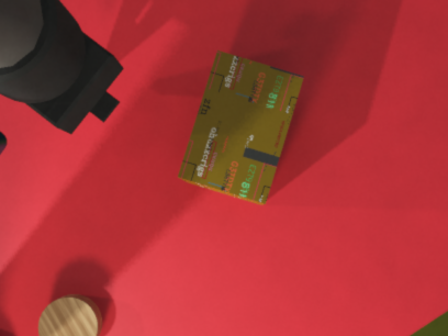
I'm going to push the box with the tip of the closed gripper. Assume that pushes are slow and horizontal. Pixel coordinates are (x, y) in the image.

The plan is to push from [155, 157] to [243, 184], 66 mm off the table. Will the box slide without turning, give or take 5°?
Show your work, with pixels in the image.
In the image, it goes mostly right.
The center of mass is at [240, 133].
The push's line passes below the center of mass.
Pushing right, below the center of mass, turns it counterclockwise.
Answer: No.
